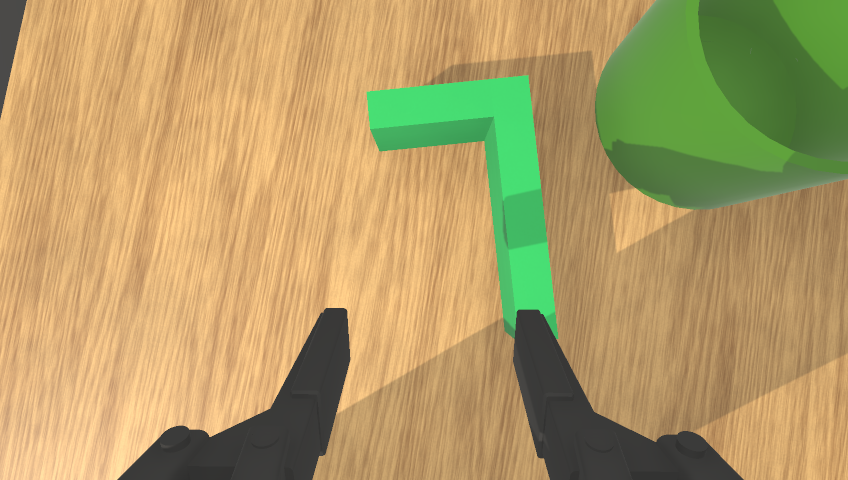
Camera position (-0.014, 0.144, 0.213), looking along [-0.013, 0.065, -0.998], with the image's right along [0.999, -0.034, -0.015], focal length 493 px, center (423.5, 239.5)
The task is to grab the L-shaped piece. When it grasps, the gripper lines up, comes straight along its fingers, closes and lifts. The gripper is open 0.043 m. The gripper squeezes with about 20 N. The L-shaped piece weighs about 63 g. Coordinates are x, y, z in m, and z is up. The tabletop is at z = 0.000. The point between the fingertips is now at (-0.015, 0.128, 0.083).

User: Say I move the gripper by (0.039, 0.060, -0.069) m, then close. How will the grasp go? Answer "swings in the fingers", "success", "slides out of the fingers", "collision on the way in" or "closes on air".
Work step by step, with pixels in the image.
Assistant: Open fingertips: (469, 162) and (574, 162)
Their height above the table: 0.014 m
Way in: clear.
The fingers overlap it by 0.025 m from their tips.
Width at the pads: 0.015 m
Once gripped, the pads press on it head-on.
Weight: about 63 g
Center of mass: (487, 181)
The pads can hold that.
Answer: success
